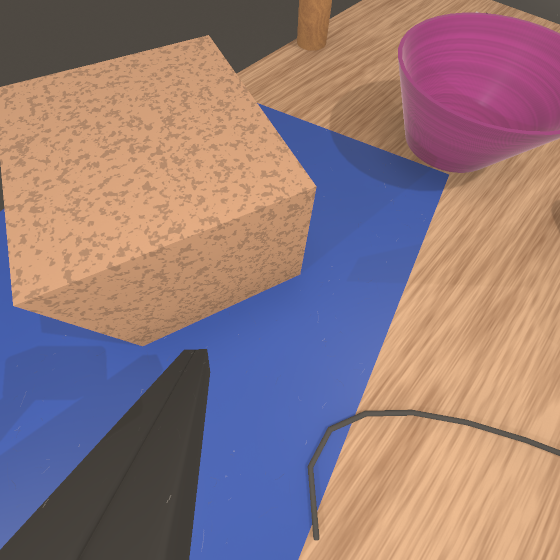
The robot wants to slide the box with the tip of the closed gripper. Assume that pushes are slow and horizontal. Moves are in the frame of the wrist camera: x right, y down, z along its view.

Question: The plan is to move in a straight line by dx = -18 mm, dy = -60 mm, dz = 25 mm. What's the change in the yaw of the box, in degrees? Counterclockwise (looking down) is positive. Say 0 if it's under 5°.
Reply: 0

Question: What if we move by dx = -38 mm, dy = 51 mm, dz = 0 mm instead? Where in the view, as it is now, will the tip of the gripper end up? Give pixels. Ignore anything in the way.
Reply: [112, 473]

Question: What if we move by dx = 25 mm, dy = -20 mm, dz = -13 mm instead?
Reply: [250, 319]

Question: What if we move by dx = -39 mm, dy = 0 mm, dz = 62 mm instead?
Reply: [170, 330]

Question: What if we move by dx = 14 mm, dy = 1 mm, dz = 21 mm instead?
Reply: [238, 348]

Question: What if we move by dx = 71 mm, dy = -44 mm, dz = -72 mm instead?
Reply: [503, 220]

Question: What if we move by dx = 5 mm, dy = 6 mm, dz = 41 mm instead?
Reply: [228, 347]

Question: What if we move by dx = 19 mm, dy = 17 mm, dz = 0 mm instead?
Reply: [242, 396]

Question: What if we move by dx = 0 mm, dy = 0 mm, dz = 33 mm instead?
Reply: [217, 340]
